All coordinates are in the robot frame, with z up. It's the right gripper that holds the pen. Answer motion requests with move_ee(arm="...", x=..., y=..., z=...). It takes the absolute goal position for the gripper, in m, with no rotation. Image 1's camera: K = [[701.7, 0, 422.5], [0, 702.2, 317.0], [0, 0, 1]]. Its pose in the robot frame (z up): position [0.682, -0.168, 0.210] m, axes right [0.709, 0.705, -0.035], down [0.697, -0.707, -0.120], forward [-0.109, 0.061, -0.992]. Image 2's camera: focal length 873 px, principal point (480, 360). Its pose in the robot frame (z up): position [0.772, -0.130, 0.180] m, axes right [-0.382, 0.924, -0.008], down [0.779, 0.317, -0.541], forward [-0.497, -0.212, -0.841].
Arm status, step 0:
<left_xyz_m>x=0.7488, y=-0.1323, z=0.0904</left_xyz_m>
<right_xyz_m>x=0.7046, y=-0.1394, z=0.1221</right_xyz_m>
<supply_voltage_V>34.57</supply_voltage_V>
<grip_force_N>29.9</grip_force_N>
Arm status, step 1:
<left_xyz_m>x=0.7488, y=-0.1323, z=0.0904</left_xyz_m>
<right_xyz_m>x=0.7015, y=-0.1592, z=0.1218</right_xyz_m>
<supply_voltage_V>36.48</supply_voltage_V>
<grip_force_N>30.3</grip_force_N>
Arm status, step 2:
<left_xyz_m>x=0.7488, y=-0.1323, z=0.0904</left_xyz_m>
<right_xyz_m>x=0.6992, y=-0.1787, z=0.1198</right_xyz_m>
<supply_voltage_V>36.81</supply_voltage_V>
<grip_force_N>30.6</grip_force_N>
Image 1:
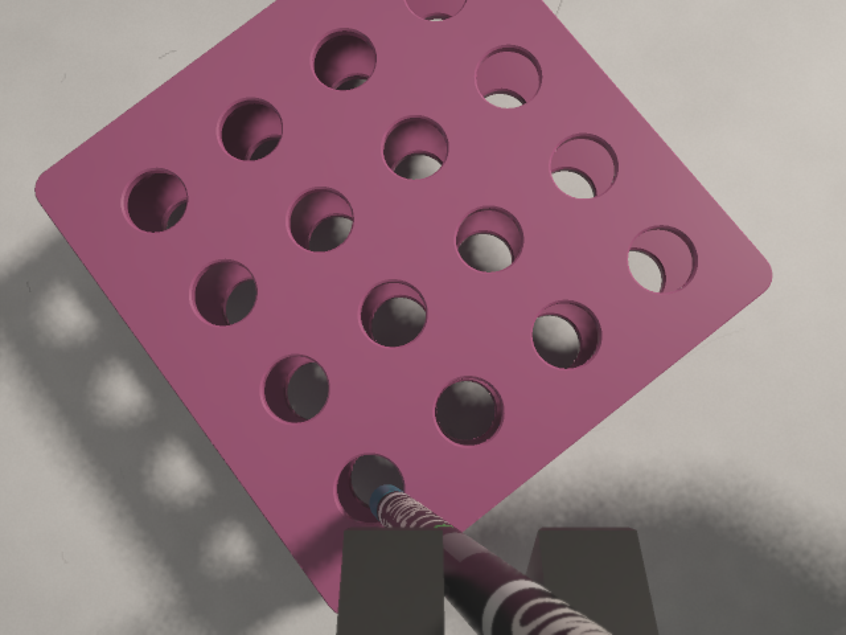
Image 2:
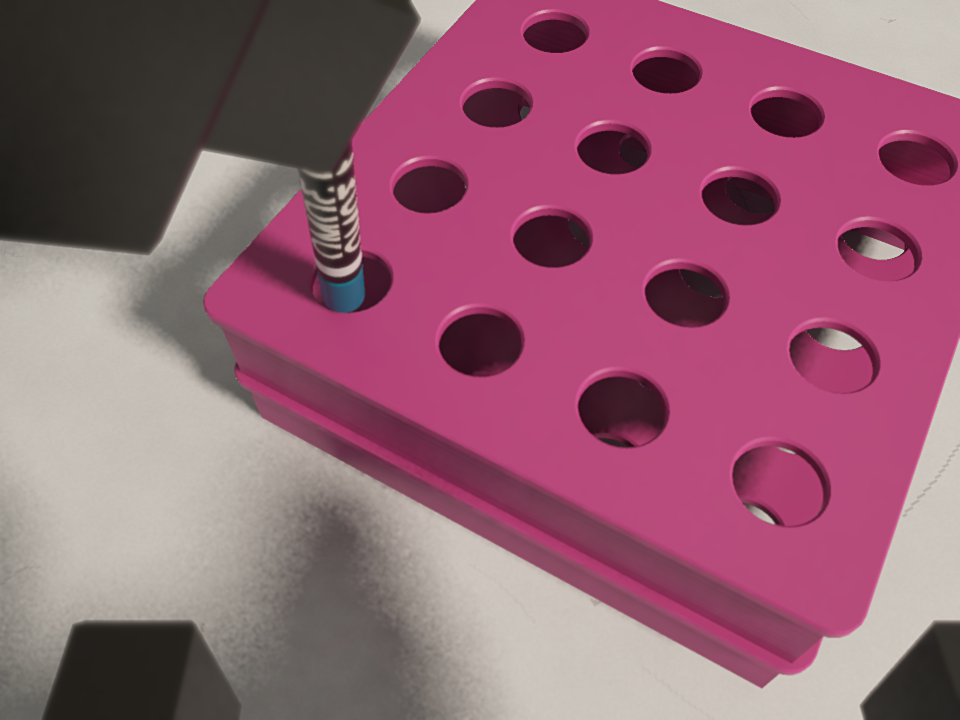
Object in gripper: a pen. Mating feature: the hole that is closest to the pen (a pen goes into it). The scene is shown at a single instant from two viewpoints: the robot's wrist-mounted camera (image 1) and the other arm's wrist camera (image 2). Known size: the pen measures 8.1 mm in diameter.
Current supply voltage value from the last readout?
36.81 V

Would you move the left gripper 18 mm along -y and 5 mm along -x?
move_ee(arm="left", x=0.7438, y=-0.1503, z=0.0904)
